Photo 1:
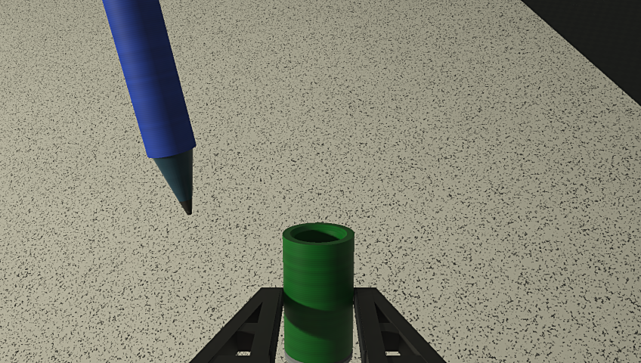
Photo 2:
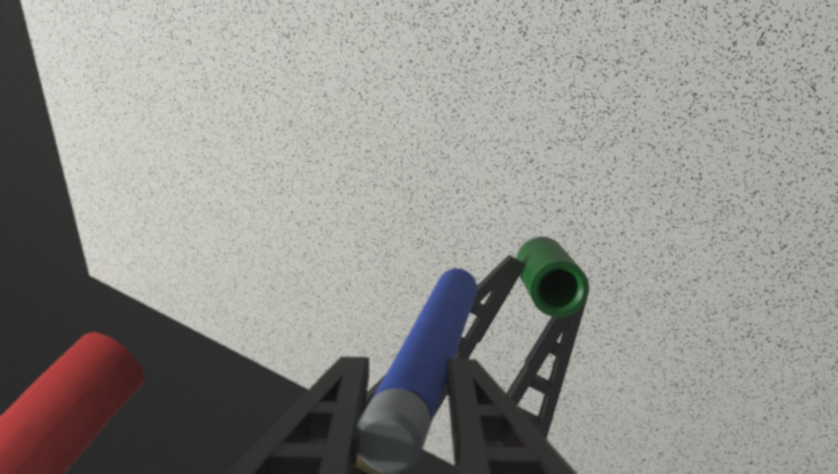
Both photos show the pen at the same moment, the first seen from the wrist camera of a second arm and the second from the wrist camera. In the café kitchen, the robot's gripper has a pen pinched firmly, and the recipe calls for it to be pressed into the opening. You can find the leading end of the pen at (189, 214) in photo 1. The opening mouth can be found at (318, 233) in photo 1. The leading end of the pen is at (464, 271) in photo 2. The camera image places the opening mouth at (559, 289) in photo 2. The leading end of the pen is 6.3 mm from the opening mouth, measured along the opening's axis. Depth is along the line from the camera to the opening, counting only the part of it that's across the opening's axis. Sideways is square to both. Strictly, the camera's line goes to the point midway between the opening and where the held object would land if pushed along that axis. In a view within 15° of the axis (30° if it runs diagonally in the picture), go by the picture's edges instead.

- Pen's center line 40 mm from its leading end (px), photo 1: (136, 19)
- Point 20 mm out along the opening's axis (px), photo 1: (318, 145)
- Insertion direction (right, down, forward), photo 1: [0.00, 0.98, 0.22]
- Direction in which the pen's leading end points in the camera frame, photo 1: [0.18, 0.94, 0.31]
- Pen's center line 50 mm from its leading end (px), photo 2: (433, 341)
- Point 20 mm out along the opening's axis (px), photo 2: (576, 314)
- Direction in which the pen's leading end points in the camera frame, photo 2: [0.18, -0.22, 0.96]
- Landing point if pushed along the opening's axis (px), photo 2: (462, 265)
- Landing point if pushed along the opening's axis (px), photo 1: (191, 242)
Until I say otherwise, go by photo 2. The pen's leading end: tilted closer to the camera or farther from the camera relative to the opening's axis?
Farther
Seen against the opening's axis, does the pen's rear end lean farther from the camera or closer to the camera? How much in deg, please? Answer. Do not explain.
Closer, 5.4°
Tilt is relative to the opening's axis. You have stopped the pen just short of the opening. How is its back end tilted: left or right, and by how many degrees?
Left, 10.1°
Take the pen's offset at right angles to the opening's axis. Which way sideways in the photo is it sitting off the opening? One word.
left
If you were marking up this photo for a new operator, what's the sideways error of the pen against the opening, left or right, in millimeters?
Left, 20.9 mm
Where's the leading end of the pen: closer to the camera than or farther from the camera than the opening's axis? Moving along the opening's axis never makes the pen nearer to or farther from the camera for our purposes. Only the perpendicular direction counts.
Closer
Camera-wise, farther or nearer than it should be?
Nearer
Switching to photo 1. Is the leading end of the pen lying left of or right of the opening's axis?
Left
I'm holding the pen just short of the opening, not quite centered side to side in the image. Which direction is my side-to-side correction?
Rightward.
